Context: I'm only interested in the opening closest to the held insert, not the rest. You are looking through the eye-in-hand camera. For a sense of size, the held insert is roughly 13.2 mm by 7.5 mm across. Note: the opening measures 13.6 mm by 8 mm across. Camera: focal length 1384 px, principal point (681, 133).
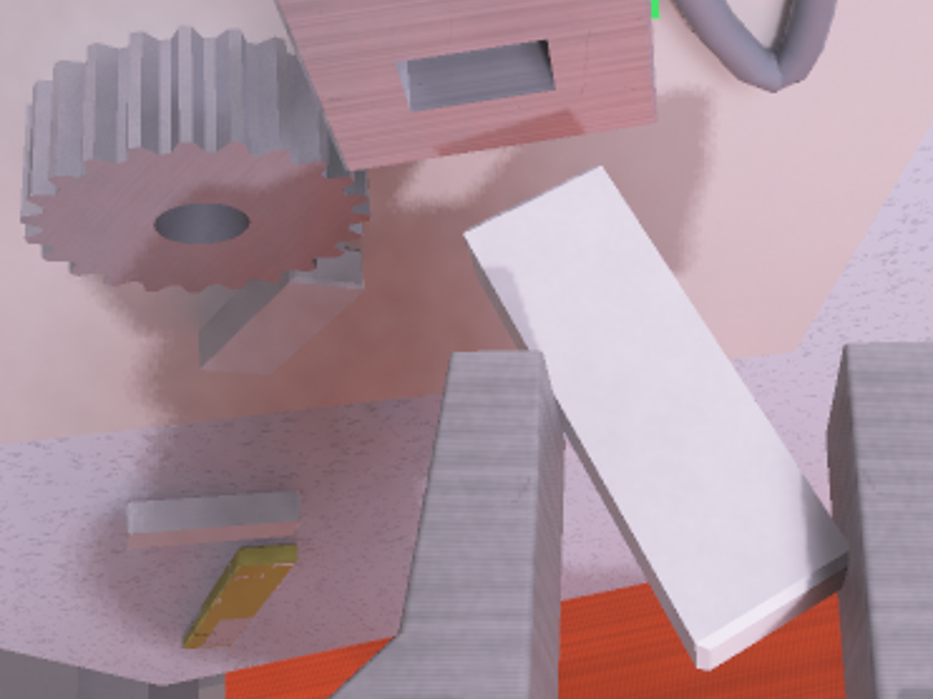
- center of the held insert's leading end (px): (534, 215)
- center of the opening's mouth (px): (477, 76)
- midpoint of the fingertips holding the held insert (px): (694, 397)
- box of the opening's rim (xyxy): [394, 39, 555, 112]
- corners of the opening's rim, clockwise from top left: (394, 62), (547, 39), (555, 89), (411, 112)
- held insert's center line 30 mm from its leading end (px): (710, 505)
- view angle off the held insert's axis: 60.3 degrees
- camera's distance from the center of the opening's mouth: 12.8 cm
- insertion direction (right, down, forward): [-0.18, -0.82, 0.54]
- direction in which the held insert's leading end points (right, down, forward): [-0.50, -0.71, 0.49]
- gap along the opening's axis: 14.2 mm
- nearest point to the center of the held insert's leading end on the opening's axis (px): (493, 209)
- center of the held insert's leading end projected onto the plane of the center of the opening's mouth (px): (516, 84)
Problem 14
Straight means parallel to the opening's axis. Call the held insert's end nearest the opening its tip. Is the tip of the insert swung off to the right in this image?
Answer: No.
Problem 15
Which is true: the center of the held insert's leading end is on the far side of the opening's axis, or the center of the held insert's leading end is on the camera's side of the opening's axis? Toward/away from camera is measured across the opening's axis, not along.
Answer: far side
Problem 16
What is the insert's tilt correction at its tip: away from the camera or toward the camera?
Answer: The tip needs 2.0° toward the camera.
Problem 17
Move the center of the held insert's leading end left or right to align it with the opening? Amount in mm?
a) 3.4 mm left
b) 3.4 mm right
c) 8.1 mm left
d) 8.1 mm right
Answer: a
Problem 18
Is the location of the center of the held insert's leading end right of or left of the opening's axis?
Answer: right
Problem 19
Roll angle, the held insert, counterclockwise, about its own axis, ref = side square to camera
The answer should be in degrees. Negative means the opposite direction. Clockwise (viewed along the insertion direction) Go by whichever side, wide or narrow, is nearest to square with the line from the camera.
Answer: -9.5
